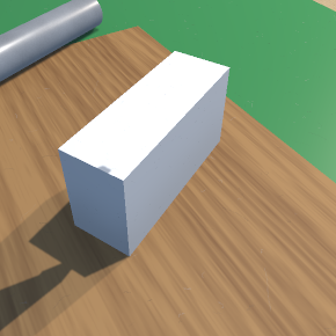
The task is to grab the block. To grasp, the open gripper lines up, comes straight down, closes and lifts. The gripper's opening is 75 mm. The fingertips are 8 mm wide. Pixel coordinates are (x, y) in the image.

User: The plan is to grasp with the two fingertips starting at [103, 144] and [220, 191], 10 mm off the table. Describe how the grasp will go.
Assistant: It's held firmly, and lifts cleanly.
